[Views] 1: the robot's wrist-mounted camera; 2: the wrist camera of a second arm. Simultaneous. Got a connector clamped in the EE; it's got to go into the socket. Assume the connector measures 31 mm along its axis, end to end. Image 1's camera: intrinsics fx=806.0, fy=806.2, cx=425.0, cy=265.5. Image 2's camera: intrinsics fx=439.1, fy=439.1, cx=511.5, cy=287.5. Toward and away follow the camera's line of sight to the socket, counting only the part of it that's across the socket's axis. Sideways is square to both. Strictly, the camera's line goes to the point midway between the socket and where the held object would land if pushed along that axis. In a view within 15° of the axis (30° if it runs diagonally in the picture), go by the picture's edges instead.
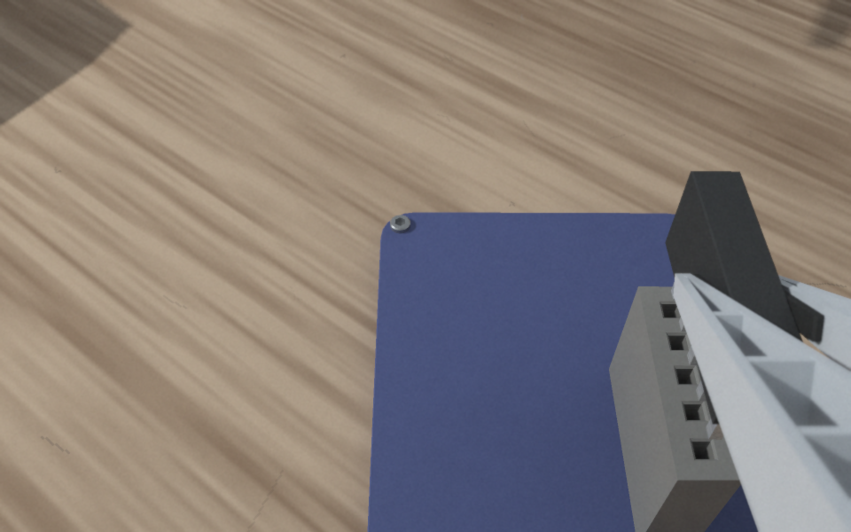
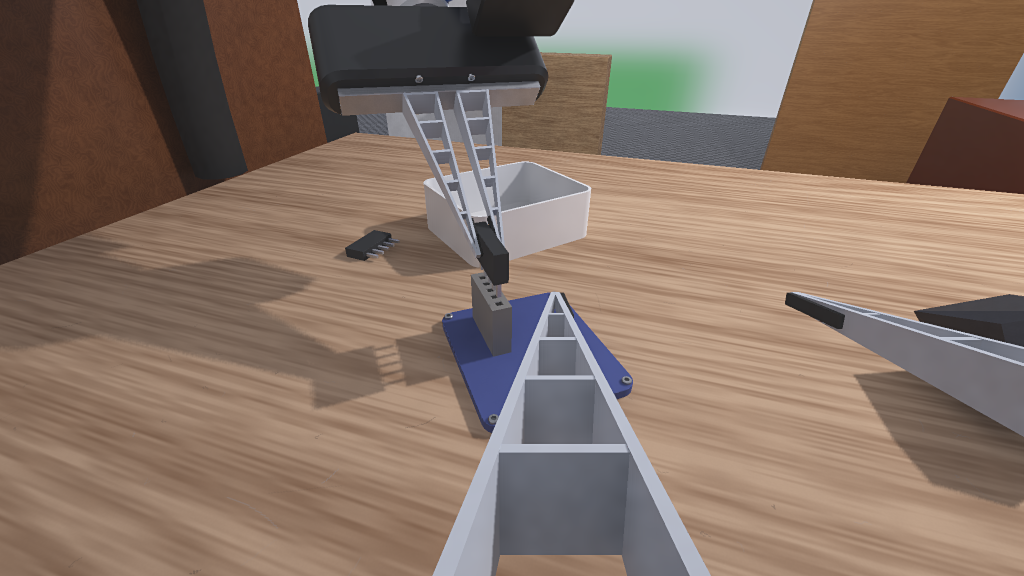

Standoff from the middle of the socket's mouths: 5.8 mm
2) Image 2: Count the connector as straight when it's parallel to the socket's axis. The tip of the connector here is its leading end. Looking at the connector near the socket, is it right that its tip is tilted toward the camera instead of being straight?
No
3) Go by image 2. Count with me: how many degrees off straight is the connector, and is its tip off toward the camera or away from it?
2 degrees, away from the camera.
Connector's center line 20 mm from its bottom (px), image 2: [489, 253]
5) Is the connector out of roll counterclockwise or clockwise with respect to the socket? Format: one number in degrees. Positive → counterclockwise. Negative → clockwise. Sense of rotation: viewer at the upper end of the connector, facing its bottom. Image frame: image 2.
0
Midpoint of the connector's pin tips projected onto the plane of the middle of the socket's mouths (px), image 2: [490, 289]
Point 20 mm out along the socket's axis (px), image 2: [489, 261]
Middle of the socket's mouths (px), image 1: [686, 375]
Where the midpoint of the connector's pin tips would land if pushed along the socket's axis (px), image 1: [686, 375]
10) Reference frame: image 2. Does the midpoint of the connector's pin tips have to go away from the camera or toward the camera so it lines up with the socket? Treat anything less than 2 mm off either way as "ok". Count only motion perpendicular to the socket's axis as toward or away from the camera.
ok
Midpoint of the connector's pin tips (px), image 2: [490, 281]
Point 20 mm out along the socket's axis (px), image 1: [715, 318]
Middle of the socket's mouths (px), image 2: [490, 289]
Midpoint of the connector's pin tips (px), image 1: [694, 360]
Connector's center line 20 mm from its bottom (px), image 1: [725, 296]
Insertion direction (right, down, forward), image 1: [-0.01, 0.62, 0.79]
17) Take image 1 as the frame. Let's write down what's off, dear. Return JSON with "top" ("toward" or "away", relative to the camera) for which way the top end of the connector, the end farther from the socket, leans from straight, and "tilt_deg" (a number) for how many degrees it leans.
{"top": "away", "tilt_deg": 2}
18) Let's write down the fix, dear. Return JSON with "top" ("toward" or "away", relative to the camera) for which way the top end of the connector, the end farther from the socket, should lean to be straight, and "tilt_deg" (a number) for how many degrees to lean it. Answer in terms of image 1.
{"top": "toward", "tilt_deg": 2}
